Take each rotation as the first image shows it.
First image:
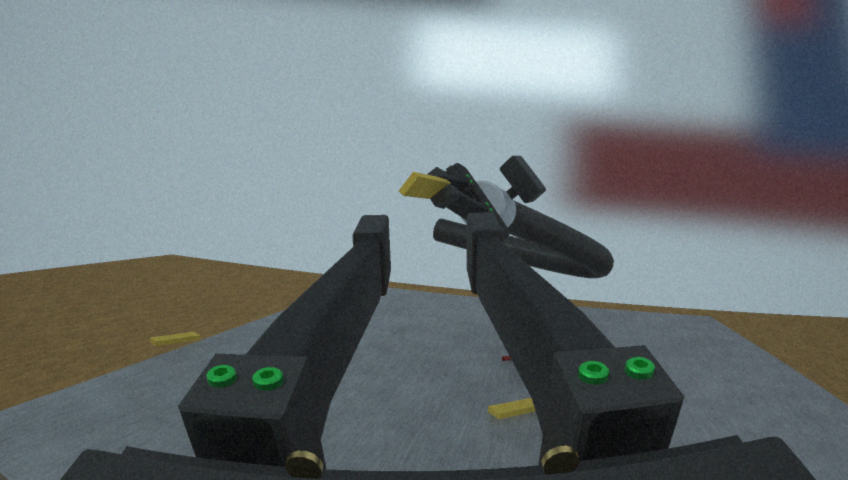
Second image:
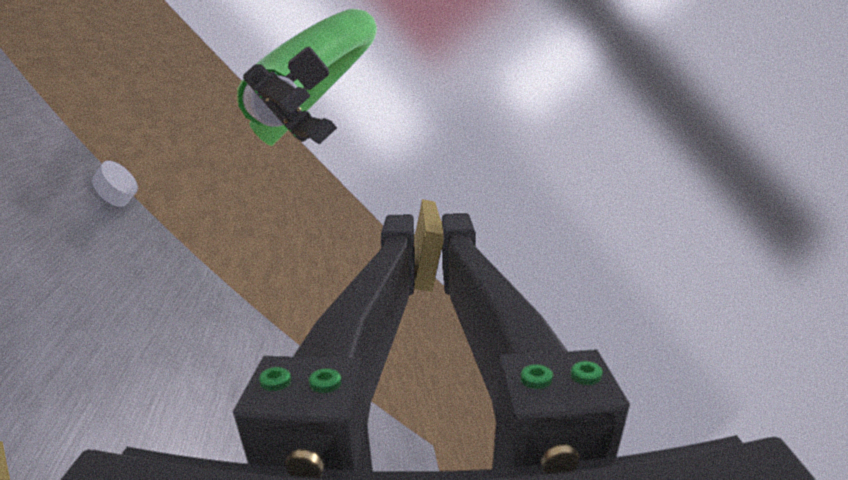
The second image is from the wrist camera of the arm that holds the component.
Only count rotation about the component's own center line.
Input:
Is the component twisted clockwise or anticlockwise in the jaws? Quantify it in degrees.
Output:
anticlockwise, 13°
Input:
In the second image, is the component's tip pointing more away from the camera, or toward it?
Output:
away
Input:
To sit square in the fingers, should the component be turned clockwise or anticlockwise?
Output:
clockwise
